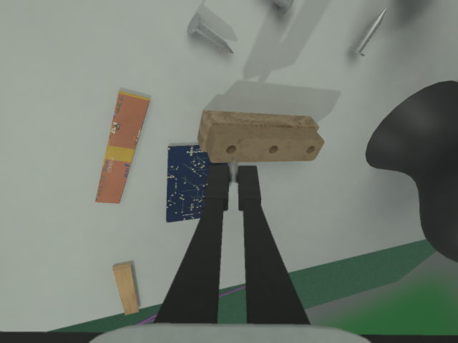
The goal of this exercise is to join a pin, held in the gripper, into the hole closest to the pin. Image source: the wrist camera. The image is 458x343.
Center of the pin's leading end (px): [233, 156]
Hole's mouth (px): [231, 149]
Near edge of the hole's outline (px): [229, 146]
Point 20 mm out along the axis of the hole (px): [240, 170]
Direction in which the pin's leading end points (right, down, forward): [0.01, -0.71, 0.71]
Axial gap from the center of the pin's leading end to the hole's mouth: 7 mm
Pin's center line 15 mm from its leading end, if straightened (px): [241, 172]
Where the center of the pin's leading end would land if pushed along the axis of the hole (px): [230, 150]

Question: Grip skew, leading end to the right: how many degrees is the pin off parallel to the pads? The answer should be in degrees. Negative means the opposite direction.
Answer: 0

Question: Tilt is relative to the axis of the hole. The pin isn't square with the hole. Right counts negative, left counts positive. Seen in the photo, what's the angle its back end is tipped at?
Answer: 16°

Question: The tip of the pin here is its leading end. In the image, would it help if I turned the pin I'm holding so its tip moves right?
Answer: No

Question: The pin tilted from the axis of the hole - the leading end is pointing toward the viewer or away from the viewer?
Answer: Away
